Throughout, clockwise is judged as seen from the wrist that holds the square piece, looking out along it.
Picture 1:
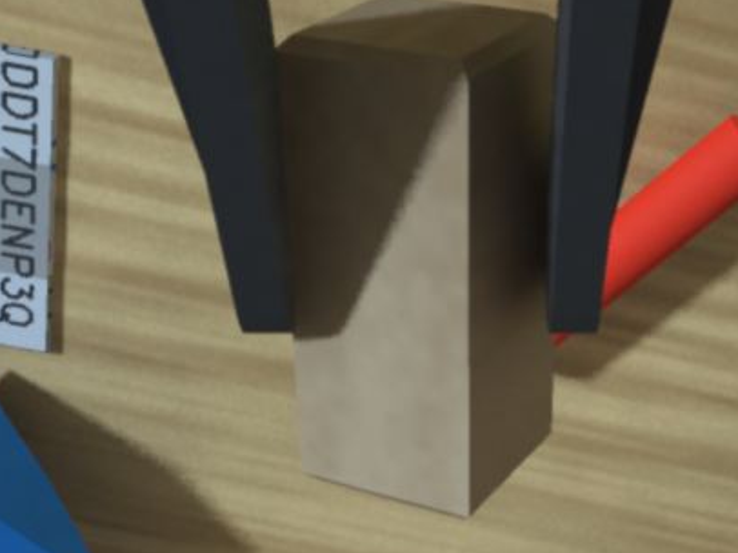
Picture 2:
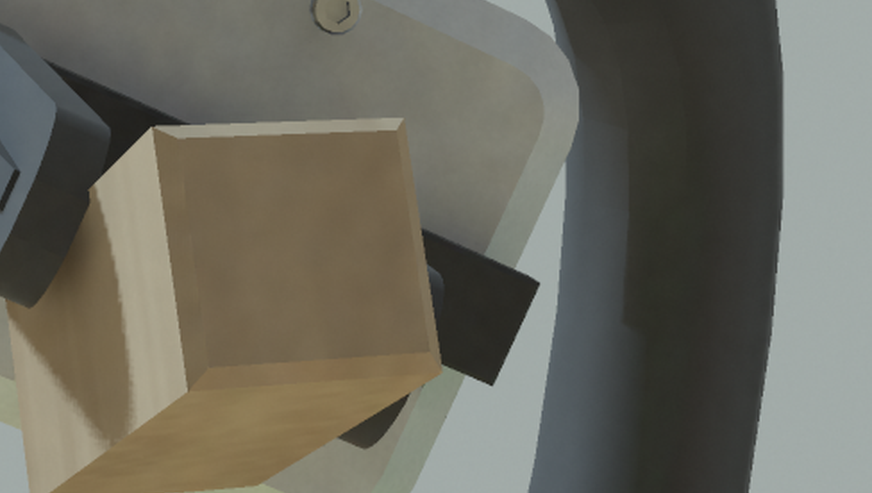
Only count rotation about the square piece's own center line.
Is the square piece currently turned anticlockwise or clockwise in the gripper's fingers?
Clockwise
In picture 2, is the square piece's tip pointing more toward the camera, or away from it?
Toward
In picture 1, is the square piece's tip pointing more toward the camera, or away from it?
Away
